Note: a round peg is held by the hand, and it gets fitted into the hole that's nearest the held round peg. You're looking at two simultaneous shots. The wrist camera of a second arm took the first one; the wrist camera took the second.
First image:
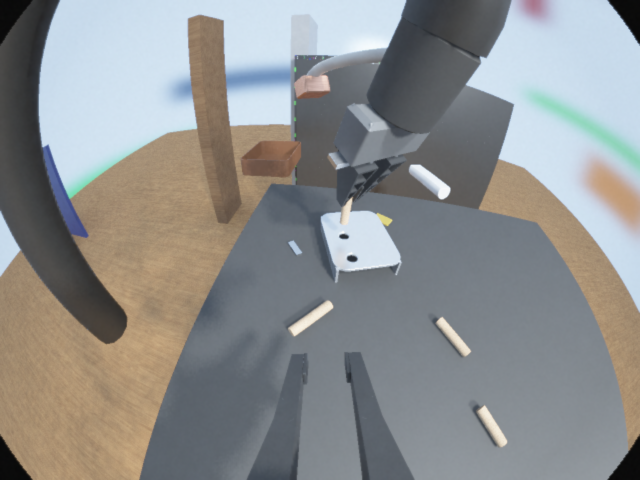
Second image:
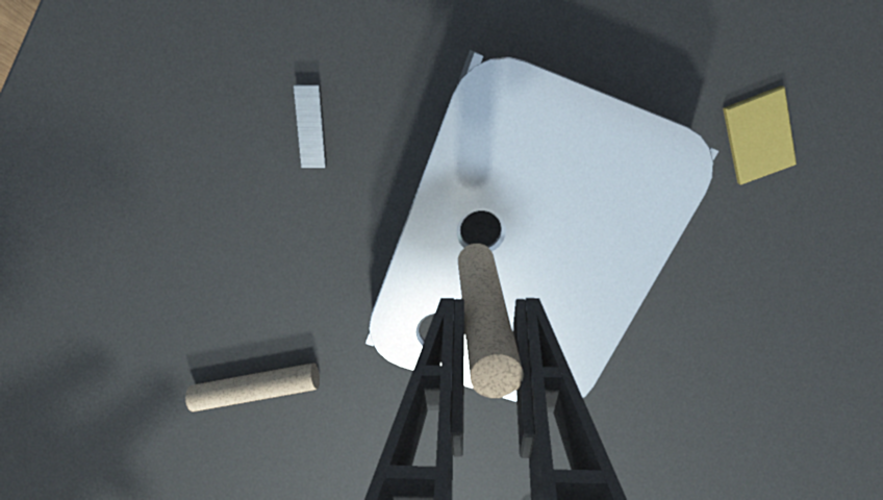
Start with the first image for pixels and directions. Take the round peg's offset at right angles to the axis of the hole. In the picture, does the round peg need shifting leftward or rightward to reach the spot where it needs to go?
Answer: It needs shifting rightward.
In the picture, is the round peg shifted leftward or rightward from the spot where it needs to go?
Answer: It's shifted leftward.
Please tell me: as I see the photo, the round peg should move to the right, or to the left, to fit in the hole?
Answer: To the right
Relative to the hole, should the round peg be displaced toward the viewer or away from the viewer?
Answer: Away from the viewer
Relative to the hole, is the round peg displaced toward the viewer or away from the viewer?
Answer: Toward the viewer
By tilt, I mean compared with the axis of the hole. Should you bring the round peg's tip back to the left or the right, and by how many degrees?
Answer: The right, 1.7°
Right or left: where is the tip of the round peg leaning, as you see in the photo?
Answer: left
